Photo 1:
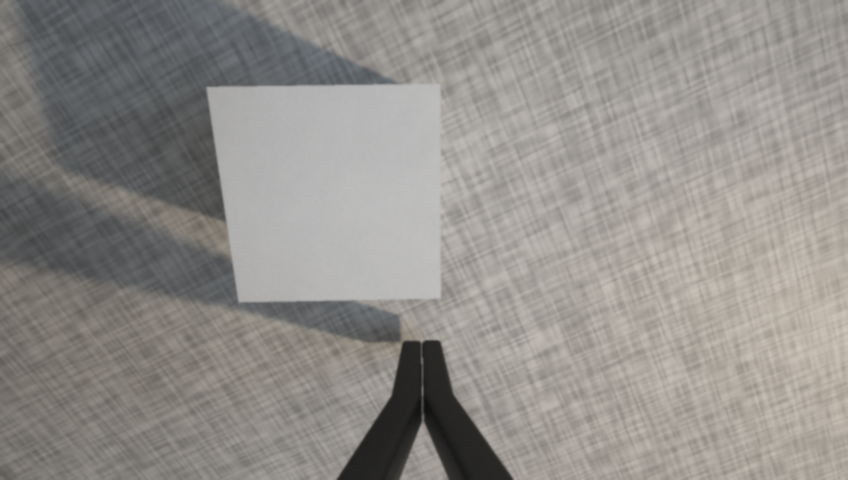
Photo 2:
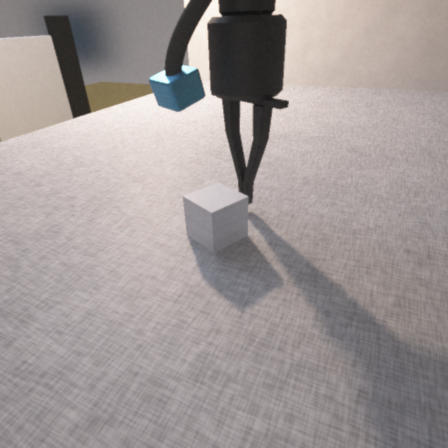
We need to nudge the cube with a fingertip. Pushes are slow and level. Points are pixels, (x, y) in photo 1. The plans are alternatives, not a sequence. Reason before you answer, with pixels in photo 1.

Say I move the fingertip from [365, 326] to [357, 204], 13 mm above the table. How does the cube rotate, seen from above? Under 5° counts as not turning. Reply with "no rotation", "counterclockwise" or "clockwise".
Center of mass: [349, 185]
The line of the push goes through the center of mass.
That leaves almost no lever to turn it.
Answer: no rotation

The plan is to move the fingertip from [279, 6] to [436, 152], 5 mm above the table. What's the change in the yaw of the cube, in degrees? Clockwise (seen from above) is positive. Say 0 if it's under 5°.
Center of mass: [349, 185]
Looking along the push, its line passes 21 mm left of the center of mass.
Pushing on the left turns it clockwise.
Answer: 24

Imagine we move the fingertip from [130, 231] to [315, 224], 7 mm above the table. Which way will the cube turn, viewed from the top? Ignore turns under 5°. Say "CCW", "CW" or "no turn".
Center of mass: [349, 185]
Looking along the push, its line passes 14 mm right of the center of mass.
Pushing on the right turns it counterclockwise.
Answer: CCW

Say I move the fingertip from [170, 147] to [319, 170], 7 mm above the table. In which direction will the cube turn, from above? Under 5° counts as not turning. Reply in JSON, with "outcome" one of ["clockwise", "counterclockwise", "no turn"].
Center of mass: [349, 185]
The line of the push goes through the center of mass.
That leaves almost no lever to turn it.
Answer: {"outcome": "no turn"}

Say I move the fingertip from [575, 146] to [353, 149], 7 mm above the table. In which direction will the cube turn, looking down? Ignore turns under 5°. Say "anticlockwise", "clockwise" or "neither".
Center of mass: [349, 185]
Looking along the push, its line passes 8 mm right of the center of mass.
Pushing on the right turns it counterclockwise.
Answer: anticlockwise

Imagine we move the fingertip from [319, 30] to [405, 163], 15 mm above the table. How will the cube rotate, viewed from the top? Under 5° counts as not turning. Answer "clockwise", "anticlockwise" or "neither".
Center of mass: [349, 185]
Looking along the push, its line passes 14 mm left of the center of mass.
Pushing on the left turns it clockwise.
Answer: clockwise

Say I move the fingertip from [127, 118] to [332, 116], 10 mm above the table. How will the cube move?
Center of mass: [349, 185]
Looking along the push, its line passes 17 mm left of the center of mass.
Pushing on the left turns it clockwise.
Answer: It slides, and turns clockwise by about 35° (seen from above).

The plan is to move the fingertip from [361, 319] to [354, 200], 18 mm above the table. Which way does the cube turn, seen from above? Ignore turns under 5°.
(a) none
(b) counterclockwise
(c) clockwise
Center of mass: [349, 185]
The line of the push goes through the center of mass.
That leaves almost no lever to turn it.
Answer: a
